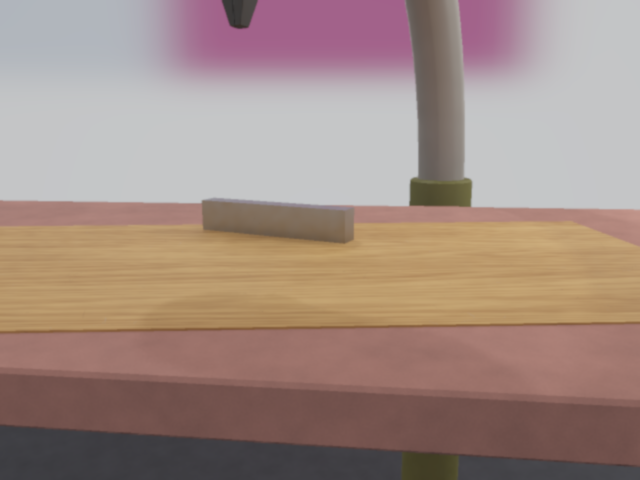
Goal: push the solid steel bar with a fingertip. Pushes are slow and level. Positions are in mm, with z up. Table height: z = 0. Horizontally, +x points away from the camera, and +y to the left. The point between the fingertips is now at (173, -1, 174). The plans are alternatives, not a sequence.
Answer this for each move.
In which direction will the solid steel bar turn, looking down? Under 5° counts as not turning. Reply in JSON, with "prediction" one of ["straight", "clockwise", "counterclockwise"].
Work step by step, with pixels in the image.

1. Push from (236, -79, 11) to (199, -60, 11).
Center of mass: (274, 219)
Path: (337, 222) to (317, 229)
Looking along the push, its line passes 52 mm left of the center of mass.
Pushing on the left turns it clockwise.
Answer: {"prediction": "clockwise"}

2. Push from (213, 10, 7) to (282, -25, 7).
Center of mass: (274, 219)
Path: (239, 231) to (283, 218)
Looking along the push, its line passes 17 mm left of the center of mass.
Pushing on the left turns it clockwise.
Answer: {"prediction": "clockwise"}

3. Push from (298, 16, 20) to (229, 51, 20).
Center of mass: (274, 219)
Path: (243, 203) to (196, 214)
Looking along the push, its line passes 61 mm right of the center of mass.
Pushing on the right turns it counterclockwise.
Answer: {"prediction": "counterclockwise"}

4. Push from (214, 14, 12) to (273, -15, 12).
Center of mass: (274, 219)
Path: (234, 225) to (272, 215)
Looking along the push, its line passes 22 mm left of the center of mass.
Pushing on the left turns it clockwise.
Answer: {"prediction": "clockwise"}
